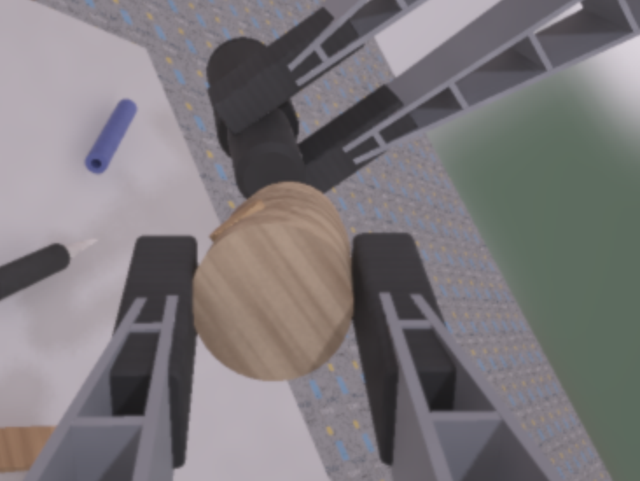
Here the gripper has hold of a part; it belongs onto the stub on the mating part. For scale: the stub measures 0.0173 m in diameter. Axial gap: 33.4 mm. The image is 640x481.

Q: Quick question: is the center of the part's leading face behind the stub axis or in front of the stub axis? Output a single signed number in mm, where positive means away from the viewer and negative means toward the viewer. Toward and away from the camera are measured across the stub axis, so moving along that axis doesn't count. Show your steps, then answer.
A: Leading end at (289, 235), stub at (271, 178)
Gap along the axis ≈ 33.4 mm
Pushed straight on, it lands at (270, 169)
Its miss has a component of 8.7 px toward the viewer
Scale that way ≈ 3.75 px/mm
Offset = 8.7 / 3.75 = 2.3 mm
Answer: -2.3
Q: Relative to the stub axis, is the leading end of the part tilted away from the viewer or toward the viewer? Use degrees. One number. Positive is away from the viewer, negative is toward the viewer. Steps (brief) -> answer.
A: Leading end at (289, 235)
30 mm back along its center line: (279, 271)
If it were straight, that would be at (311, 316)
The difference has a component of 45.8 px toward the viewer
At about 4.79 px/mm, that's 45.8 / 4.79 = 9.6 mm
Its tail end leans asin(9.6 / 30) = 19° that way, so its leading end points away from the viewer
Answer: 19
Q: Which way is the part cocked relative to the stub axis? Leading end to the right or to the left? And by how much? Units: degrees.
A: right, 6°
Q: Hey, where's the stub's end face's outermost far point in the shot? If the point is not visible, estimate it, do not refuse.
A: (278, 202)
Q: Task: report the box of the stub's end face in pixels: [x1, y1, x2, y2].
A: [243, 152, 299, 203]
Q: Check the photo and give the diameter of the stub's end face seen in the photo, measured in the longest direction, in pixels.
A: 56 px
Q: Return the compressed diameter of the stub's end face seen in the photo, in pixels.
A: 50 px
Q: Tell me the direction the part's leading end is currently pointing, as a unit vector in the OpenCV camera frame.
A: [0.08, -0.15, 0.99]
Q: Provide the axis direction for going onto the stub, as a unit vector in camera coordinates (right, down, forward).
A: [-0.11, -0.42, 0.90]
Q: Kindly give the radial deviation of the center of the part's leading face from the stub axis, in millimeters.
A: 2.4 mm
